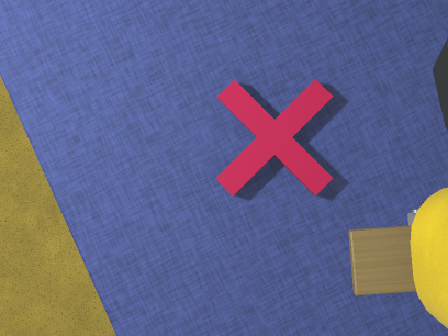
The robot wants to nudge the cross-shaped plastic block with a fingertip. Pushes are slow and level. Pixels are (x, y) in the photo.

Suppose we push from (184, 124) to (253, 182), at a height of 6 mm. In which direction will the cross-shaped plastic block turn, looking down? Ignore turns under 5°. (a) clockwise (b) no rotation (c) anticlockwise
c
